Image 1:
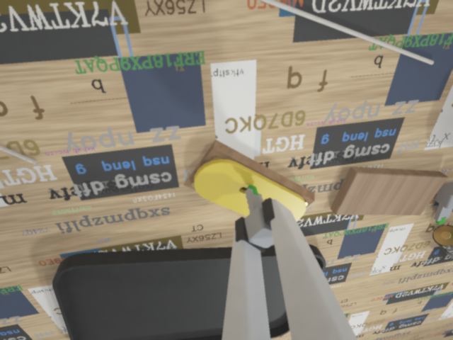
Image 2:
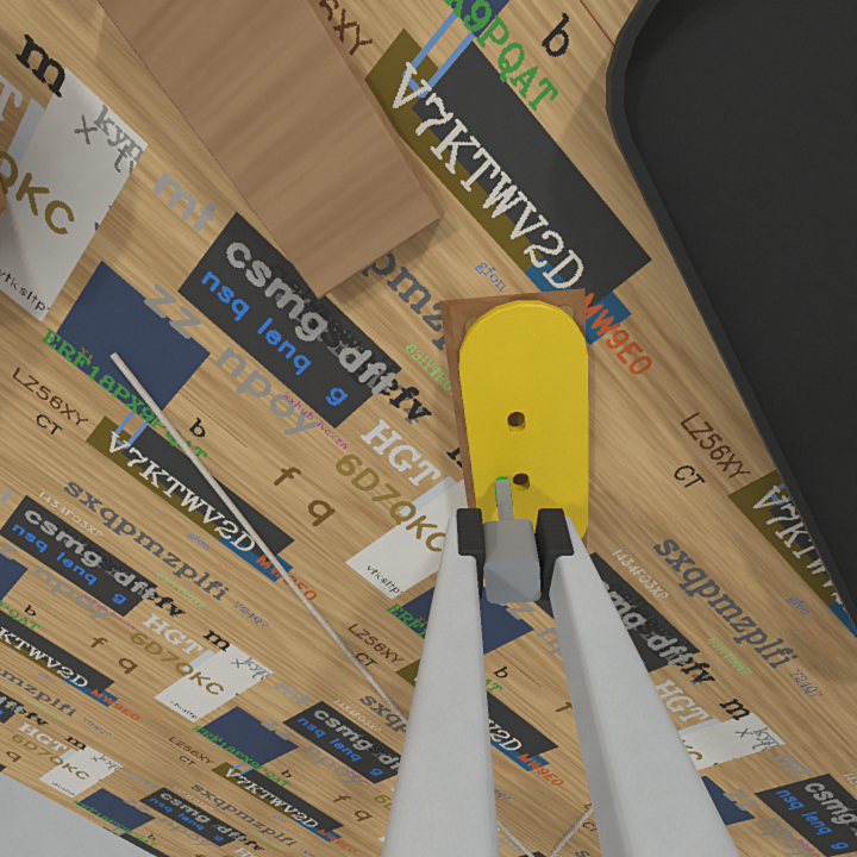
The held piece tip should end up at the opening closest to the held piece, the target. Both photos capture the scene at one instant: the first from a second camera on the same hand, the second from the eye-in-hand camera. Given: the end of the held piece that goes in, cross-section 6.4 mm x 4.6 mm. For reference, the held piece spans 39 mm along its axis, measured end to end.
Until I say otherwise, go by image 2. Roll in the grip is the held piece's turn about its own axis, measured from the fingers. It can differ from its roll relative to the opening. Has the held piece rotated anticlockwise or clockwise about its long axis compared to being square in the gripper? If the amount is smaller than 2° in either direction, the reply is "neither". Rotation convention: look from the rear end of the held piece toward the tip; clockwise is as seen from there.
Anticlockwise
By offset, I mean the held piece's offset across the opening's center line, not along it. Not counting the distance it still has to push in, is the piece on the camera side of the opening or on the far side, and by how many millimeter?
On the camera side, 2 mm.
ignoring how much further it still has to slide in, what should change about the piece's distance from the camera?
make it farther
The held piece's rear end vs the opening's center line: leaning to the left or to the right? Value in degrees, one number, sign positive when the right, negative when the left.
-2
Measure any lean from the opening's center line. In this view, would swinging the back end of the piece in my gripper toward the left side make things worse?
Yes
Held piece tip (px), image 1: (251, 187)
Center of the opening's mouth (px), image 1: (244, 190)
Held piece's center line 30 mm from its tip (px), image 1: (261, 224)
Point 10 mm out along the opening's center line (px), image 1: (246, 201)
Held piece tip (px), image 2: (502, 484)
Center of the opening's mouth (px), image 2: (521, 482)
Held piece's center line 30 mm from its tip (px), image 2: (509, 555)
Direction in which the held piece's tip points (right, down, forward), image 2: [0.05, -0.51, 0.86]
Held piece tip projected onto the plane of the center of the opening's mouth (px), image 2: (501, 481)
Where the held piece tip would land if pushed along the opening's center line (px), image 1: (251, 185)
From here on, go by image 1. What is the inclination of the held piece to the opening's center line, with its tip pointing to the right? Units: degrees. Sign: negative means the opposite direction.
-1
